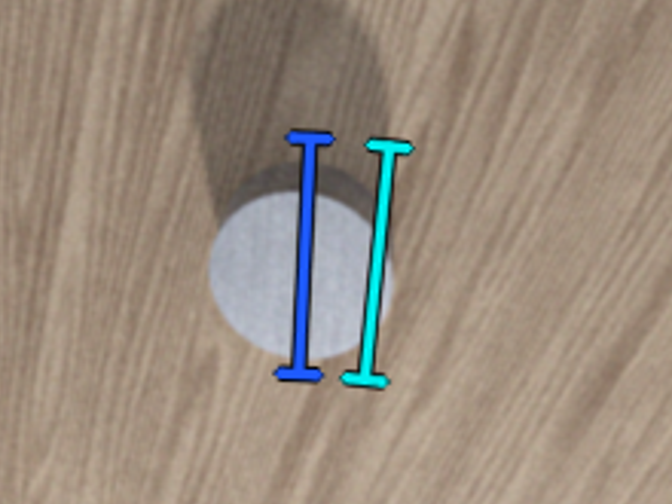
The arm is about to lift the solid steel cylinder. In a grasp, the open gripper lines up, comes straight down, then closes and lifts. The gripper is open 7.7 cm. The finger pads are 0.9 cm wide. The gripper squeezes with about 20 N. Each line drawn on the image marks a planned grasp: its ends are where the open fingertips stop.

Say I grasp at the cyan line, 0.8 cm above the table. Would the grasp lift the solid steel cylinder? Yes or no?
No
